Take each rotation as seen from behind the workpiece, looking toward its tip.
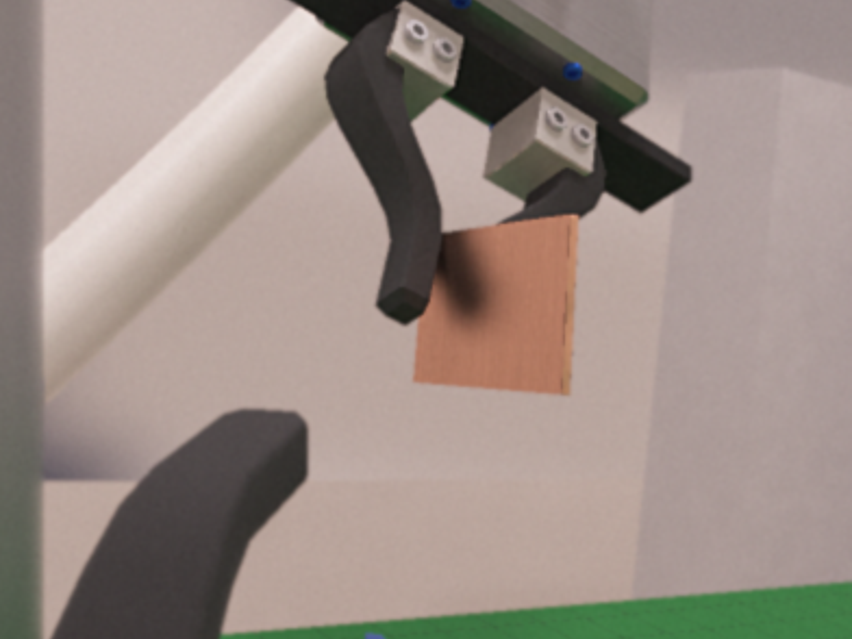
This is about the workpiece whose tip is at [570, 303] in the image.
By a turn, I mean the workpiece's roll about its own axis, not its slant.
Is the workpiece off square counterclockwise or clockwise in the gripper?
clockwise
